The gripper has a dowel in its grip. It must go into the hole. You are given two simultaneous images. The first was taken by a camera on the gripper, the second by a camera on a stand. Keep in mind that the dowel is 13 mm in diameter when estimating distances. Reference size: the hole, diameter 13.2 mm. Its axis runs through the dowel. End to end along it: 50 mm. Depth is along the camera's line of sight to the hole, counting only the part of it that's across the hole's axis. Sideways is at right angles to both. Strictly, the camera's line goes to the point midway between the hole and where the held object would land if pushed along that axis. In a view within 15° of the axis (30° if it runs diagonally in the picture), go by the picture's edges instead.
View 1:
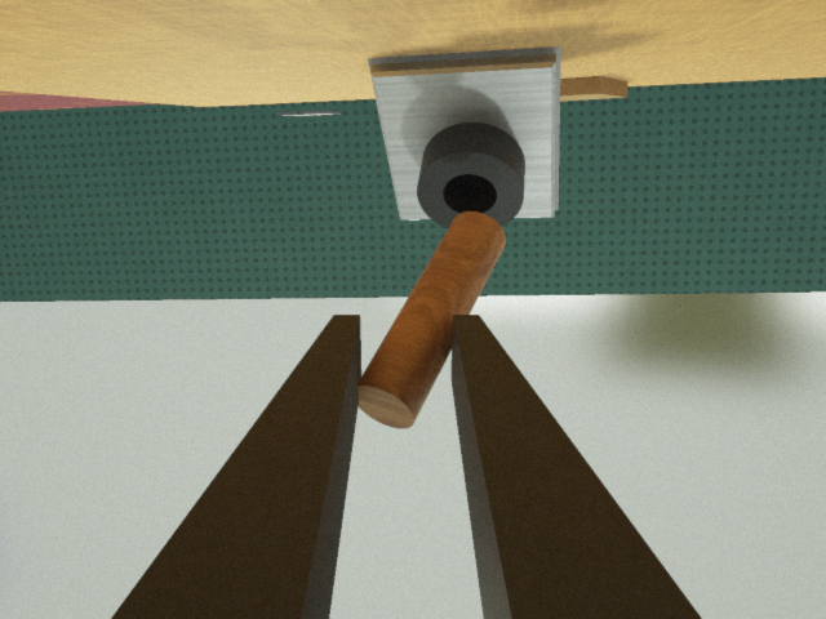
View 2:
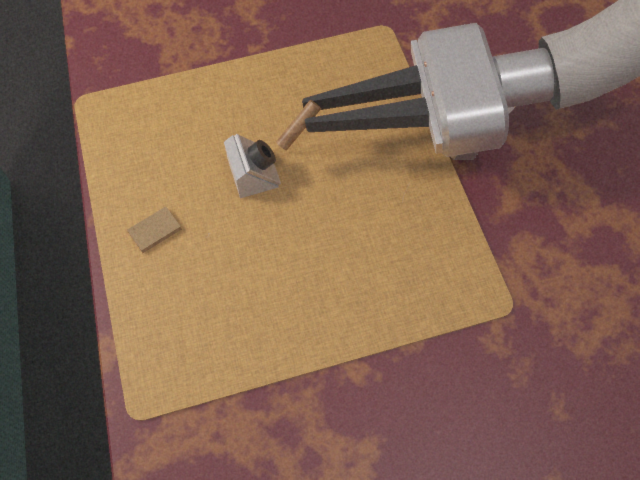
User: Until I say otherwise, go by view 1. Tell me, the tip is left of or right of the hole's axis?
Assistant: right

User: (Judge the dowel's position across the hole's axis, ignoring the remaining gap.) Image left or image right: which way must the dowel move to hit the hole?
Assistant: Image left

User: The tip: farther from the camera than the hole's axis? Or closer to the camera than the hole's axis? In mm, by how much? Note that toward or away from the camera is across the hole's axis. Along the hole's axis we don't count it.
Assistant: 3 mm closer

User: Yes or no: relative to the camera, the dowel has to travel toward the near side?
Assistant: No

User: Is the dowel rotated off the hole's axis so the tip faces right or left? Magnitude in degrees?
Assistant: 17.1 degrees right

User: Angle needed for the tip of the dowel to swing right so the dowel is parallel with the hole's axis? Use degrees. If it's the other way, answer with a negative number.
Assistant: -17.1

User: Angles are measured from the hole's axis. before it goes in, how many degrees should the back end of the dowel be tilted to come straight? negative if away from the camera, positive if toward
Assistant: +1.8°

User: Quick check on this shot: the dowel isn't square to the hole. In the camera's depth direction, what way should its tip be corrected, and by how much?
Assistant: Away from the camera, 1.8°
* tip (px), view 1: [478, 233]
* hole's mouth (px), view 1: [469, 195]
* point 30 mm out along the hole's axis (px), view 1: [459, 286]
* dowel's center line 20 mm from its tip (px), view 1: [444, 296]
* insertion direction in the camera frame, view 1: [0.13, -0.76, 0.64]
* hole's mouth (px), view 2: [266, 151]
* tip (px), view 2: [281, 145]
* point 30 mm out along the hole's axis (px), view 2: [290, 133]
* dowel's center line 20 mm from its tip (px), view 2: [295, 129]
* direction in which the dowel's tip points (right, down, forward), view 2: [-0.64, 0.72, 0.27]
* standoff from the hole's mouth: 16 mm
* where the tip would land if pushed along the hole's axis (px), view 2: [268, 155]
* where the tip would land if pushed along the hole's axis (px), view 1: [483, 187]
